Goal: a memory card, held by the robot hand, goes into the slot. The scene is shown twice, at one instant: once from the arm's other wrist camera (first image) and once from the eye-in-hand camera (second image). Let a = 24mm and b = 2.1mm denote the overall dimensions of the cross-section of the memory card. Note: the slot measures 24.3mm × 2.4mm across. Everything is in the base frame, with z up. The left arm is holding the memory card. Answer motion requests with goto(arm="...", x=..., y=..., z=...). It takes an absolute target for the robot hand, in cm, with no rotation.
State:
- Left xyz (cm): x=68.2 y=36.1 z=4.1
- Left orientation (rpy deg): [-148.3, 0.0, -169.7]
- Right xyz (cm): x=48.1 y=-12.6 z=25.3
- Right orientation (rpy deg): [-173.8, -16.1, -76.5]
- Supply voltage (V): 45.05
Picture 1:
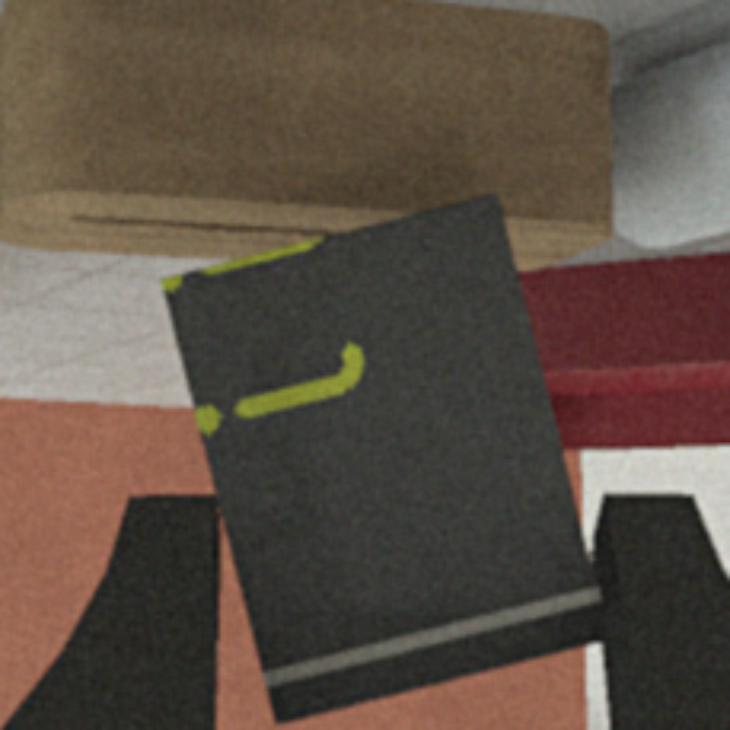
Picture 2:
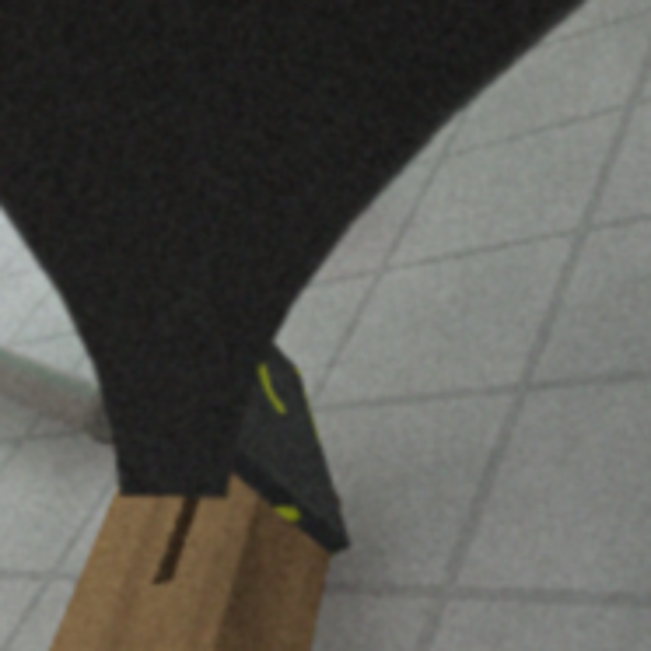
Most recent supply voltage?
45.05 V
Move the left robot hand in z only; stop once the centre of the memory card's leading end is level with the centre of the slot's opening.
goto(arm="left", x=68.2, y=36.1, z=3.7)
